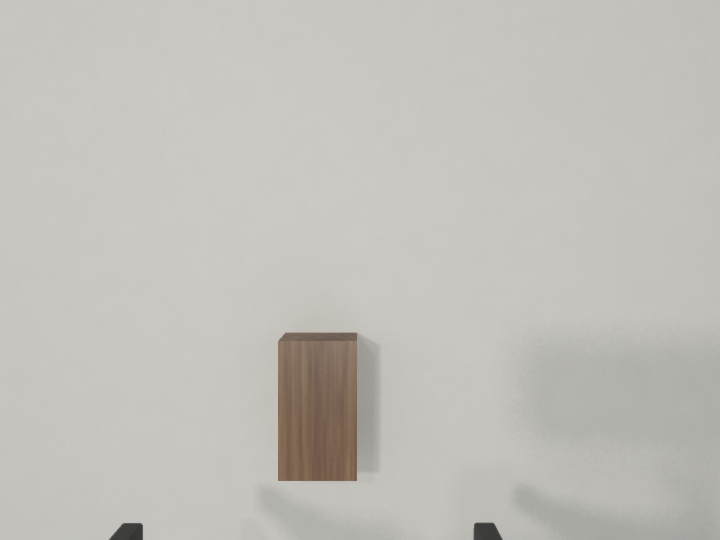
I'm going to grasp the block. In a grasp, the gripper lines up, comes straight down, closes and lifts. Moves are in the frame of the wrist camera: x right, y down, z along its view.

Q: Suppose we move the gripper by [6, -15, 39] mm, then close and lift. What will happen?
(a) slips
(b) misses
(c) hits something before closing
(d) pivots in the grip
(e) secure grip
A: e

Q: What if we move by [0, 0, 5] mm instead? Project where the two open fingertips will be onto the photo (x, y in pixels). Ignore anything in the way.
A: [152, 527] and [468, 527]

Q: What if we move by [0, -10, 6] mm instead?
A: [154, 483] and [467, 482]

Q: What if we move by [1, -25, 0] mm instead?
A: [150, 422] and [479, 423]
